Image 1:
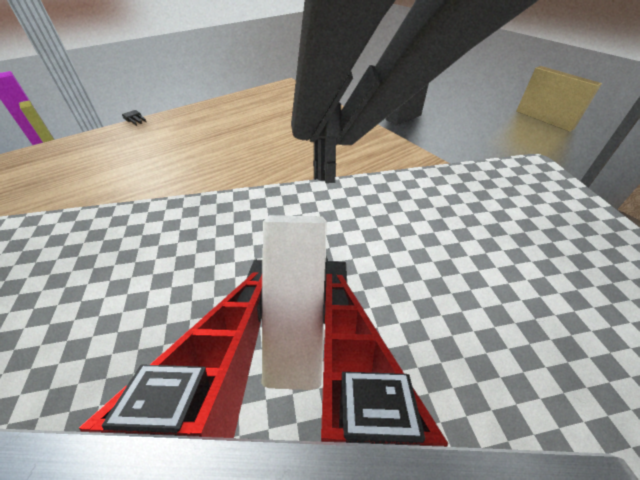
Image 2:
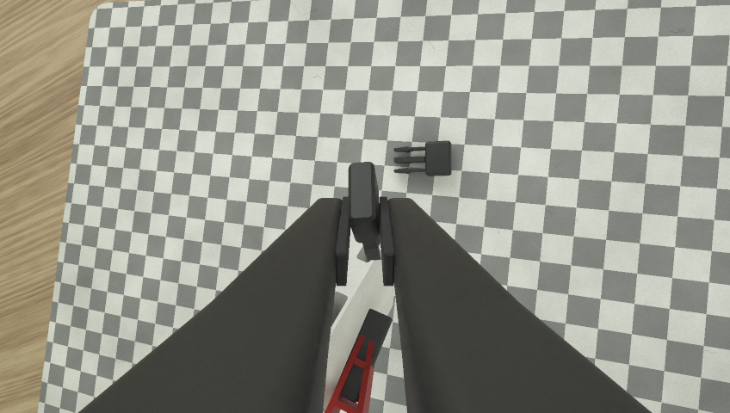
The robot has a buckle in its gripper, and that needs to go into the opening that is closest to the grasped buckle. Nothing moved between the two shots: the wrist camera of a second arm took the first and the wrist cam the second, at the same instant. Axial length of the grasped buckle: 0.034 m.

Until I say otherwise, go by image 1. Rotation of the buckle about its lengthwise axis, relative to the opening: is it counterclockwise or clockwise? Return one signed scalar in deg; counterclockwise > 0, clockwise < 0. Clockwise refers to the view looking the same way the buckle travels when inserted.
26
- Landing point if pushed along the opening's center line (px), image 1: (323, 216)
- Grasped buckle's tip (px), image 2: (373, 240)
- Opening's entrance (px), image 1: (313, 216)
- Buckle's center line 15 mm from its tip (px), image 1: (324, 147)
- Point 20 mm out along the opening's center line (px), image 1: (314, 176)
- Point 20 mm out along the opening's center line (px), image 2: (372, 211)
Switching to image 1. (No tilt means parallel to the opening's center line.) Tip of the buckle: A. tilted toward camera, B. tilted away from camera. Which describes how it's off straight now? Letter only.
B
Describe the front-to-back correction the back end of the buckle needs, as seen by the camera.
Leaning away from the camera
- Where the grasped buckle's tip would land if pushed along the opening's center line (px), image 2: (372, 267)
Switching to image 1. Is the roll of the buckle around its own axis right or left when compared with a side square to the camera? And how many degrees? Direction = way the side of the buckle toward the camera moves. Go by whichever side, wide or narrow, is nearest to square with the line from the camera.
25° right
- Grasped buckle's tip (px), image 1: (324, 181)
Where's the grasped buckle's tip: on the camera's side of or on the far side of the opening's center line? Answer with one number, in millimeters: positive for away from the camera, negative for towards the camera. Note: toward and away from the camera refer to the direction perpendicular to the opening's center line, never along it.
-9.9
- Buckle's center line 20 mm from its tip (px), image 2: (366, 213)
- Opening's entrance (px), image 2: (371, 244)
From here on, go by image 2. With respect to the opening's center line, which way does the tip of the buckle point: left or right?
Right
